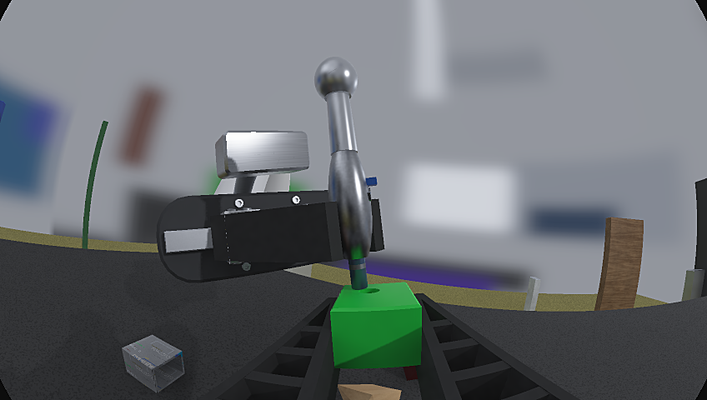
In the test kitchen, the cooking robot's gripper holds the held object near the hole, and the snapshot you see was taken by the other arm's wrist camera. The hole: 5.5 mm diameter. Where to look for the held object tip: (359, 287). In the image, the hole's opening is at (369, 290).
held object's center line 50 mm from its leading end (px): (340, 123)
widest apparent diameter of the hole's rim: 19 px
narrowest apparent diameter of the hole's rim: 5 px
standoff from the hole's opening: 0.3 mm
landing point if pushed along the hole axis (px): (359, 288)
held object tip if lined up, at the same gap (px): (369, 289)
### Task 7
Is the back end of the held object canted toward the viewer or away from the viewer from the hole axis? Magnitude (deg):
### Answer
toward, 3°
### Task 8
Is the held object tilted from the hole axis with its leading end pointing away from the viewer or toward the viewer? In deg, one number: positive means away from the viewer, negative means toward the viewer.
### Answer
3
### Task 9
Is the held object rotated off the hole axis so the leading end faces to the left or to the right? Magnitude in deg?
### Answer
right, 4°
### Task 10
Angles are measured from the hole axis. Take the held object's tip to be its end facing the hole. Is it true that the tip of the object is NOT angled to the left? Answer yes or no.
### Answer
yes
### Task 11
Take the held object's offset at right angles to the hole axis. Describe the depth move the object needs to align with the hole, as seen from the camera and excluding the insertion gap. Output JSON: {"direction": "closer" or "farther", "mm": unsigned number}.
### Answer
{"direction": "closer", "mm": 3.1}
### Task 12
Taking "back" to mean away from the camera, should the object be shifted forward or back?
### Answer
forward
